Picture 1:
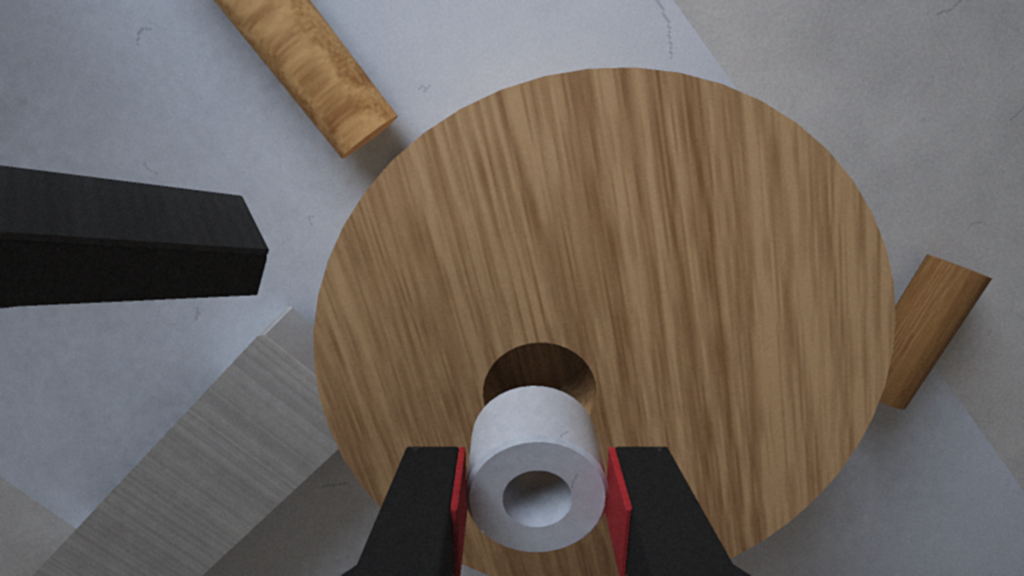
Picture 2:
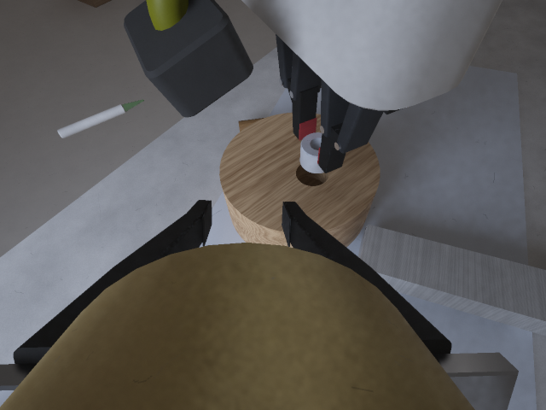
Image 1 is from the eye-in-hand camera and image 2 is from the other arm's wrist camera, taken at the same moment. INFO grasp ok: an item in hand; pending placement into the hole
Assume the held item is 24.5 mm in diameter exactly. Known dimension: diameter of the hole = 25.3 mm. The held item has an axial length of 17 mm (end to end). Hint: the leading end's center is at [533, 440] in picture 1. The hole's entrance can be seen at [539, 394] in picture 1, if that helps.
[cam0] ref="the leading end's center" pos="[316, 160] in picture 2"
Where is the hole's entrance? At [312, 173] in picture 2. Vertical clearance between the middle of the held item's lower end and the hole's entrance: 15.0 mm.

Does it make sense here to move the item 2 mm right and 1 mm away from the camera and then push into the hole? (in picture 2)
No. That move goes the wrong way. Move the item 2 mm left and 1 mm away from the camera. Then guide it straight in.
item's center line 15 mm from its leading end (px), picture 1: [536, 492]
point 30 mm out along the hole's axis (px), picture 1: [547, 485]
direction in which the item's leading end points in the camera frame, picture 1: [0.00, -0.34, 0.94]
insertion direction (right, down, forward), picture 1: [0.00, -0.34, 0.94]
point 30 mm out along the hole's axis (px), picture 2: [314, 144]
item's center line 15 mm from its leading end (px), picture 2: [318, 145]
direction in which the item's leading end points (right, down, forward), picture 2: [0.04, 0.57, 0.82]
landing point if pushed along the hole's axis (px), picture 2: [315, 174]
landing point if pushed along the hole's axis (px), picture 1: [531, 400]
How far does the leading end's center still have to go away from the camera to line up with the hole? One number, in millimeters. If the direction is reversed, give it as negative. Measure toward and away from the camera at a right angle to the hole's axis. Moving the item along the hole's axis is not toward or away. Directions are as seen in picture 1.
-1
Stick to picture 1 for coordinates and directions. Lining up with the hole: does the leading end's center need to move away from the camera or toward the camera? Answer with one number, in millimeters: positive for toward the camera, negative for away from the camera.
1
